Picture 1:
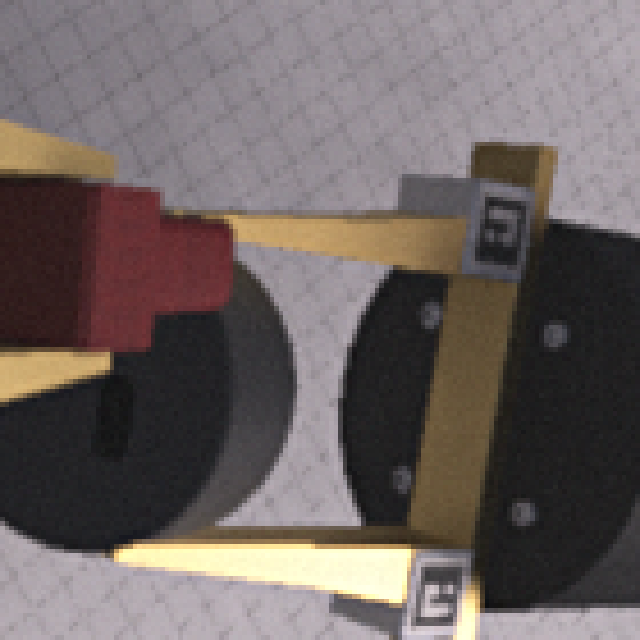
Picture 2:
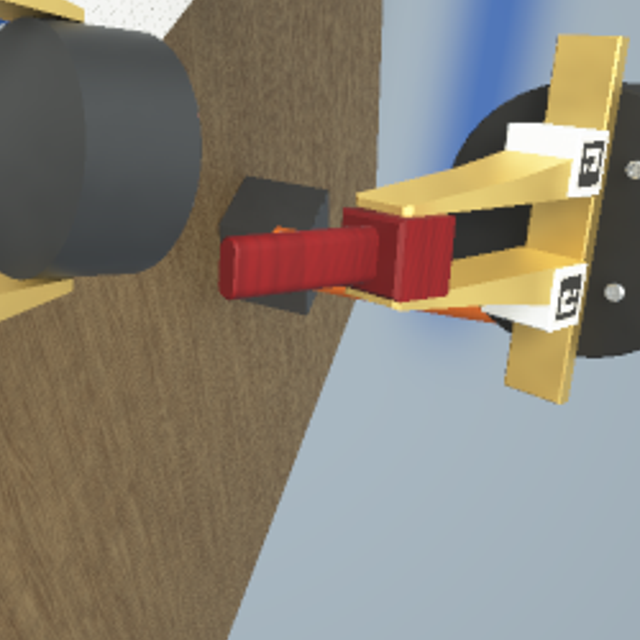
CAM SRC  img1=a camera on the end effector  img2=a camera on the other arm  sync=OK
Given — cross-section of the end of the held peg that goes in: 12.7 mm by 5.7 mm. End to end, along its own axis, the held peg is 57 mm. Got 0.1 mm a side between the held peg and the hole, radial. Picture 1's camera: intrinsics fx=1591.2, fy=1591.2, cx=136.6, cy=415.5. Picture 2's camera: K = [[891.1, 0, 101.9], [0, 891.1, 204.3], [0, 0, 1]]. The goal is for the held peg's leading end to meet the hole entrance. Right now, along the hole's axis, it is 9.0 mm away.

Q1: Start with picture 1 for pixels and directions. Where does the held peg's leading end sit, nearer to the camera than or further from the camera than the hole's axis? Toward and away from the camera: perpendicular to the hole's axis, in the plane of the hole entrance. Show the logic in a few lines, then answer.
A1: Picture 1: tip at [215, 263], hole at [112, 417]
Picture 2: tip at [226, 268], hole at [145, 137]
Let g be the gap along the axis, d the offset away from picture 1's camera, and s the offset downward in picture 1
s ≈ -22.2 mm
In picture 1 it looks -15.8 mm out along the axis: 0.46 g + 0.89 d + 0.09 s = -15.8
In picture 2 it looks 17.2 mm out along the axis: 0.81 g - 0.58 d + 0.08 s = 17.2
Solving: g = 9.0 mm, d = -20.2 mm
Answer: nearer
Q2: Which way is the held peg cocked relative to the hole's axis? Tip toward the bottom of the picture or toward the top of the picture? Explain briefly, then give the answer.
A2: Tip at [215, 263]
50 mm back along its center line: [45, 262]
If it were straight, that would be at [34, 239]
The difference has a component of 22.8 px toward the bottom of the picture
At about 9.19 px/mm, that's 22.8 / 9.19 = 2.5 mm
Its back end leans asin(2.5 / 50) = 3° that way, so its tip points toward the top of the picture
Answer: up
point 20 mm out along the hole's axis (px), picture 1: [46, 422]
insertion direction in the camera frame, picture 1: [0.44, -0.03, 0.90]
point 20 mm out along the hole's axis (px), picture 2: [220, 140]
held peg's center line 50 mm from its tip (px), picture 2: [401, 250]
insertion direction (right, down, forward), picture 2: [-0.84, 0.00, -0.55]
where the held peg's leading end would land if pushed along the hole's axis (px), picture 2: [190, 270]
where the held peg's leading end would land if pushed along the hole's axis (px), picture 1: [240, 266]
